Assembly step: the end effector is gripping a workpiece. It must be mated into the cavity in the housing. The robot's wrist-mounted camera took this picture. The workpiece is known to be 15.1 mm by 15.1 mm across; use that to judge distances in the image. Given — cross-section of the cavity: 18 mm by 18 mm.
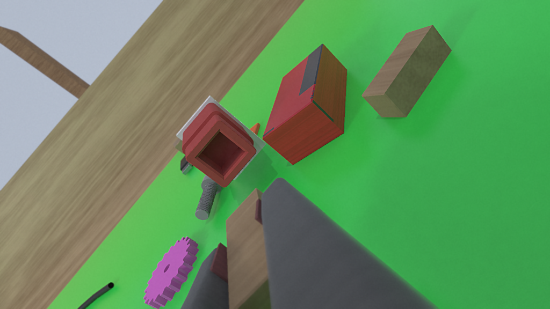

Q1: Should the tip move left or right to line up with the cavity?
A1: Left
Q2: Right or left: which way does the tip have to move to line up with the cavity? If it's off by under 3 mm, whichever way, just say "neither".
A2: Left
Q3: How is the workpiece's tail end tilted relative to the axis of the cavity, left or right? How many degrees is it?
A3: Left, 7°
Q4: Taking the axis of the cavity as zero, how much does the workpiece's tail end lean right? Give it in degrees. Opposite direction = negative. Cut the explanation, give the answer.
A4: -7
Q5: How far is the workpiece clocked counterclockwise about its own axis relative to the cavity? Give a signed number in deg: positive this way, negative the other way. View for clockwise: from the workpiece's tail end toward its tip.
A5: +2
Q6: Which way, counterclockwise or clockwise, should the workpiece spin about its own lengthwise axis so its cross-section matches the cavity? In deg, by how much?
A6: Clockwise, 2°
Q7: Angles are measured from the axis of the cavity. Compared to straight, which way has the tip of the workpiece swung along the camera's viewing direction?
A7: Toward the camera
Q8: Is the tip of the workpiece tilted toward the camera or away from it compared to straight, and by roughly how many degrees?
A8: Toward the camera, 5°
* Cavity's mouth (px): (222, 154)
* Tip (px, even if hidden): (258, 215)
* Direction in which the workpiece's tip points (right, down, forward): [-0.16, -0.38, 0.91]
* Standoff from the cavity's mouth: 77.1 mm
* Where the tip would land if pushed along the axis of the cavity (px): (229, 153)
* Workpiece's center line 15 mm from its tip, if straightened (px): (268, 237)
